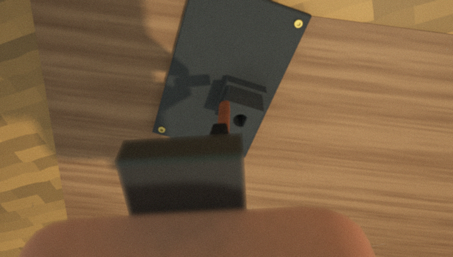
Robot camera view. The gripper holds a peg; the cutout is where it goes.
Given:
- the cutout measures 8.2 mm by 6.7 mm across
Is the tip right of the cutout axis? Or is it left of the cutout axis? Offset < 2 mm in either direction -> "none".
left
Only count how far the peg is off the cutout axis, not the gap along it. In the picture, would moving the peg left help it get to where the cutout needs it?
No
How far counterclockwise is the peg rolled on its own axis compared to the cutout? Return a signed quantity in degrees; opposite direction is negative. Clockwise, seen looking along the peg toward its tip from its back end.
+22
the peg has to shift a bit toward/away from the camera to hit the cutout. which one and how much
away, 12.9 mm
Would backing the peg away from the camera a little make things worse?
No
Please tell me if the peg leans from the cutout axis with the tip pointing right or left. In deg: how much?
0°
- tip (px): (225, 106)
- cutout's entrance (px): (240, 120)
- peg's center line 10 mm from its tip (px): (225, 117)
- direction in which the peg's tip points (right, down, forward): [0.03, -0.58, 0.81]
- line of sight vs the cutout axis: 34°
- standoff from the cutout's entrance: 5.6 mm
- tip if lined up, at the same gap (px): (240, 126)
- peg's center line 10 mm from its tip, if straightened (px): (225, 117)
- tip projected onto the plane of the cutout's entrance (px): (226, 100)
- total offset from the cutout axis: 15.1 mm
